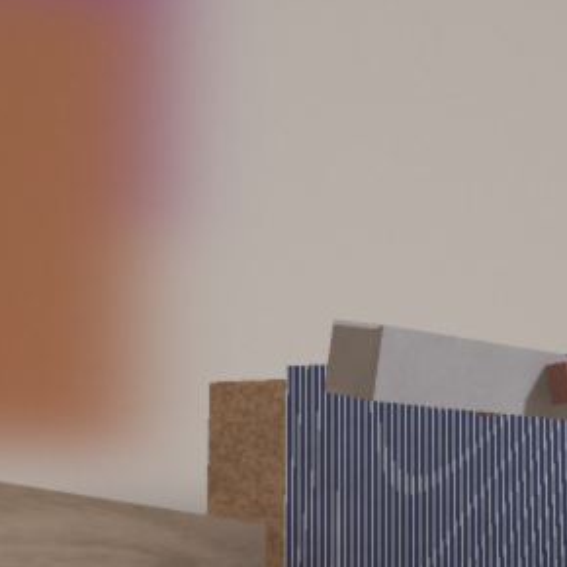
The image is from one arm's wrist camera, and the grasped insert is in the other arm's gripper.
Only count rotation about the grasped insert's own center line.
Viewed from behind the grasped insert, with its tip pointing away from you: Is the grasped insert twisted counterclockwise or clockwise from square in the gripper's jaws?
Counterclockwise

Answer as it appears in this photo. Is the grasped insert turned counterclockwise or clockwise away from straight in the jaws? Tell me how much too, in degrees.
14° clockwise
